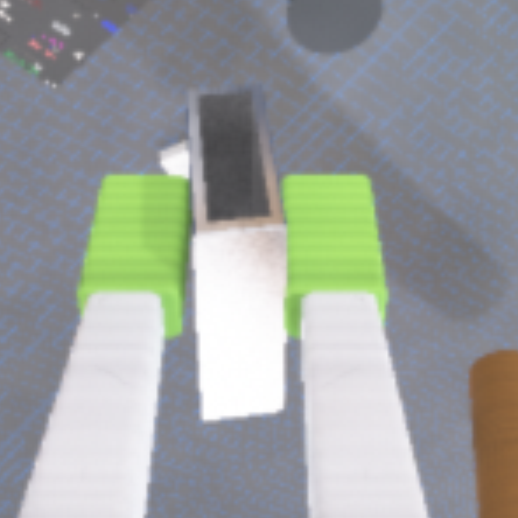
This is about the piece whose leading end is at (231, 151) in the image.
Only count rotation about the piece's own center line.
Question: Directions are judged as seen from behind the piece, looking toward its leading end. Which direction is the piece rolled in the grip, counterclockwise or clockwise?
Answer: Clockwise

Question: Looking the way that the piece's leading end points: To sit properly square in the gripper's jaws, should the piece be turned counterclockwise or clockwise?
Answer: Counterclockwise

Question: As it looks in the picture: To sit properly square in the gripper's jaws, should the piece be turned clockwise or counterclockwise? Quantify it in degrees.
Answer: 7° clockwise
